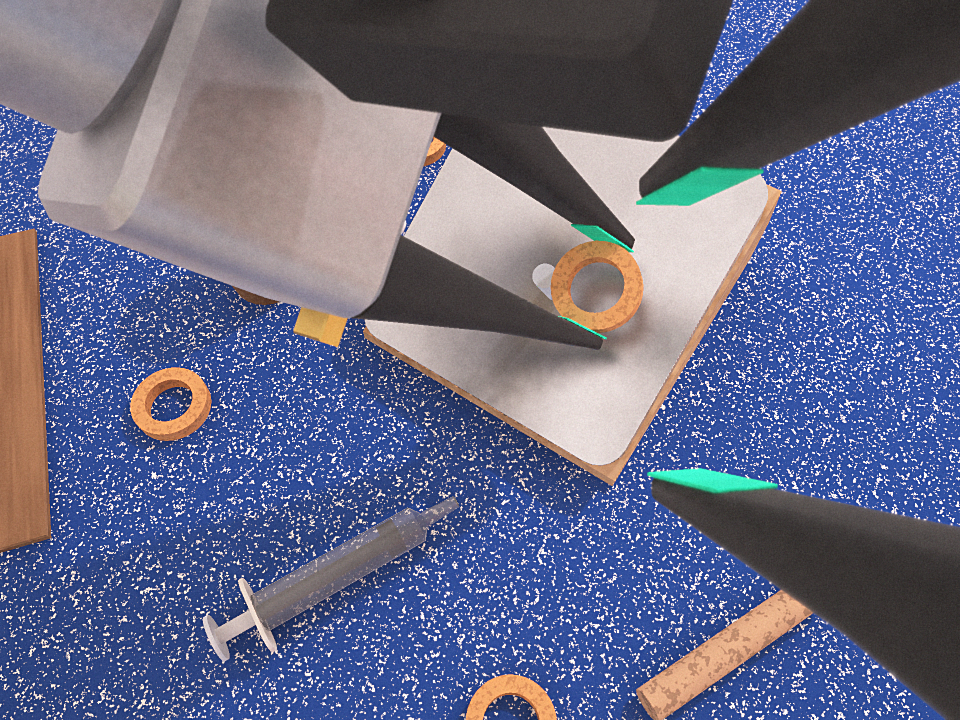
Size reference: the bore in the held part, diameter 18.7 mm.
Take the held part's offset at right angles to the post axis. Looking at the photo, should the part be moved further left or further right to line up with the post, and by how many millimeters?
Further left, 18.4 mm
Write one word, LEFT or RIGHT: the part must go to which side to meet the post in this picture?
LEFT
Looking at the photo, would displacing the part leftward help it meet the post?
Yes
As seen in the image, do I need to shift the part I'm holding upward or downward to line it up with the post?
upward
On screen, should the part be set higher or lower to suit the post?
higher
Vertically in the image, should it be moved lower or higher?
Higher
